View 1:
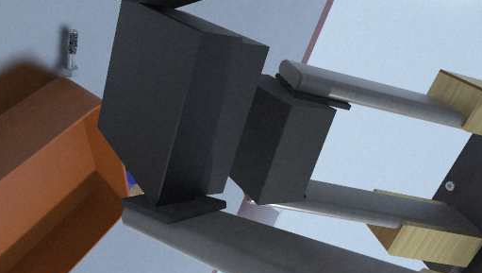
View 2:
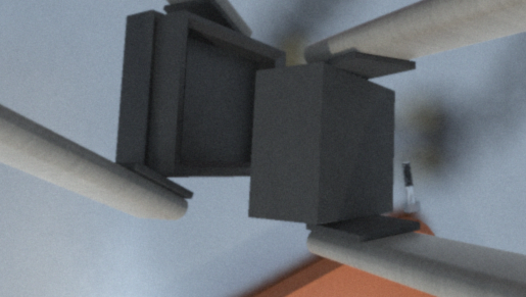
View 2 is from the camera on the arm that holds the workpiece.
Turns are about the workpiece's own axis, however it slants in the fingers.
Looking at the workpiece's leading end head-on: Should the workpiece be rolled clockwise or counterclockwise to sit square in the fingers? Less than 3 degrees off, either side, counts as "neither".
Clockwise
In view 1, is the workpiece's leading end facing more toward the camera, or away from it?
Toward
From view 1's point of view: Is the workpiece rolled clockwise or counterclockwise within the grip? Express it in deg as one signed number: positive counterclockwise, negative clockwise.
5
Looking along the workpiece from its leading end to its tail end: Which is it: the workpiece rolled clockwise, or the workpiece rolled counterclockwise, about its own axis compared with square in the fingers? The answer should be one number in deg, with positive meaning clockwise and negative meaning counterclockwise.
-5
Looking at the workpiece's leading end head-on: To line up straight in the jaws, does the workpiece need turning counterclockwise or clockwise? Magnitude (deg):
Clockwise, 5 degrees
